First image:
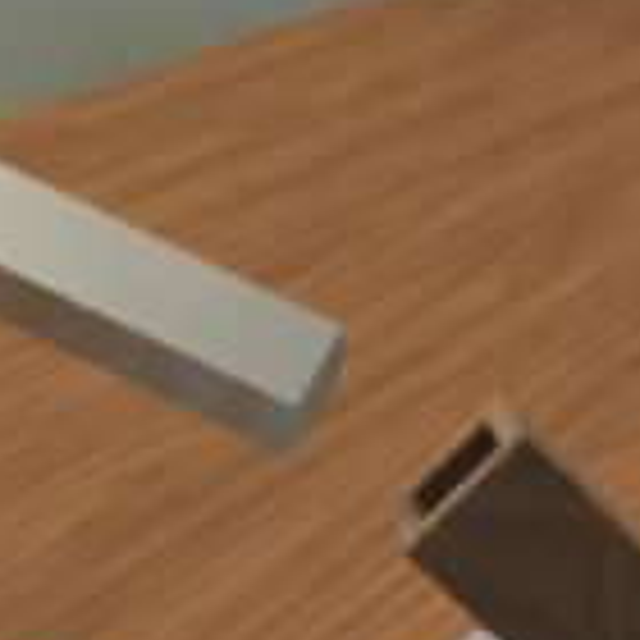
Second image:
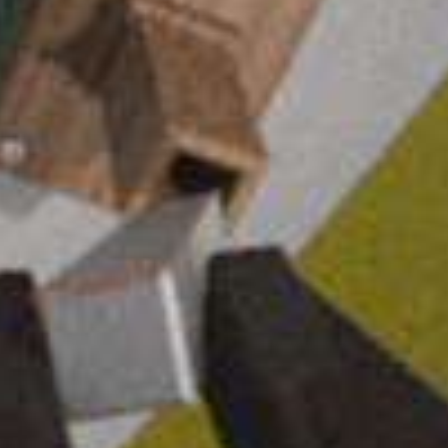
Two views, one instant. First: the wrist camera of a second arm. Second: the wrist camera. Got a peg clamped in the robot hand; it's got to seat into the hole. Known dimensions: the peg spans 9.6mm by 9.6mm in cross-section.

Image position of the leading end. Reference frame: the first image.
(321, 395)

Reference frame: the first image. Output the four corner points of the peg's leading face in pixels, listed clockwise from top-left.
(345, 339), (336, 384), (297, 451), (305, 407)

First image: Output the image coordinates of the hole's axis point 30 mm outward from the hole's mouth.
(217, 248)

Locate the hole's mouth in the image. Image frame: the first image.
(451, 470)

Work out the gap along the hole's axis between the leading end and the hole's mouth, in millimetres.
14 mm

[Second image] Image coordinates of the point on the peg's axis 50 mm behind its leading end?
(153, 287)

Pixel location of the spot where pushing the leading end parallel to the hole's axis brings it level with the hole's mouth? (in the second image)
(174, 183)

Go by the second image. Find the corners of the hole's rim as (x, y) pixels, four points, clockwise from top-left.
(177, 149), (244, 173), (211, 233), (145, 210)

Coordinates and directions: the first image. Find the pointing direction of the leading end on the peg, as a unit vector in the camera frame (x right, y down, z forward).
[0.90, 0.43, 0.03]

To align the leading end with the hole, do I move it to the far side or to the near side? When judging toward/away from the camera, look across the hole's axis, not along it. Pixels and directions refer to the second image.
Far side

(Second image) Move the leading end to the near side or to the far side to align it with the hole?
Far side

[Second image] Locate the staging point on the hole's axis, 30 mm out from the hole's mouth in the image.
(226, 318)

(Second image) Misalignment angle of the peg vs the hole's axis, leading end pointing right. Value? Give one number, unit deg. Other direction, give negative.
4

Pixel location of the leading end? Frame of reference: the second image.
(186, 236)

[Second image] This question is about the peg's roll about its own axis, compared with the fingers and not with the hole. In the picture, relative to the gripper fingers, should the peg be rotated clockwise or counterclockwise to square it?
It should be rotated clockwise.

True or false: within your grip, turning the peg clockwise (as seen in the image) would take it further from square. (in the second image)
False

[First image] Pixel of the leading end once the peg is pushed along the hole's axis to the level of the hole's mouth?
(426, 494)

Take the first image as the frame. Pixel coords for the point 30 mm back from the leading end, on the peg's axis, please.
(25, 254)

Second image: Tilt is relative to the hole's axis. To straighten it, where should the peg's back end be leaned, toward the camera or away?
It should be leaned away from the camera.

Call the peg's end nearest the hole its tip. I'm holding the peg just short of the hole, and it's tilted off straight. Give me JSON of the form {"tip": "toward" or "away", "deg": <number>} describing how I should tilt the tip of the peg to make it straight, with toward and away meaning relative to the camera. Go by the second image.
{"tip": "toward", "deg": 28}

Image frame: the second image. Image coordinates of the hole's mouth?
(195, 192)

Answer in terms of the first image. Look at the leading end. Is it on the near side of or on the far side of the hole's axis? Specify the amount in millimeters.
Far side, 1 mm
